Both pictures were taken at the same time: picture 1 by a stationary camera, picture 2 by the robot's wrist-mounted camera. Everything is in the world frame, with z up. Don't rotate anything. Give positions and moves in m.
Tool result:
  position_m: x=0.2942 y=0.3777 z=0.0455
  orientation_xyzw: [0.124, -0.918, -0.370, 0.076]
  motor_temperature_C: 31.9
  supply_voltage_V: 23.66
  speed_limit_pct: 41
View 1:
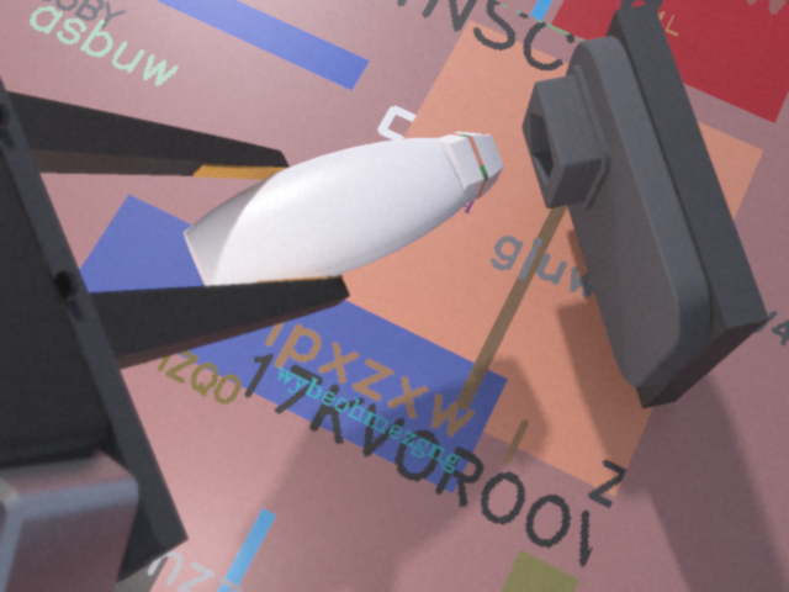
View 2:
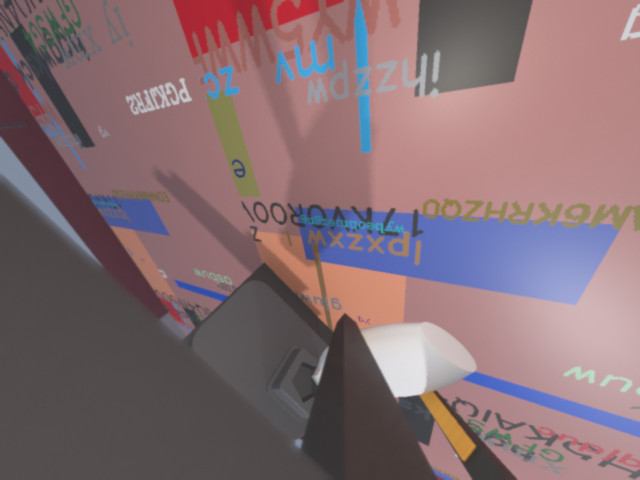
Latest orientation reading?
[0.124, -0.918, -0.370, 0.076]
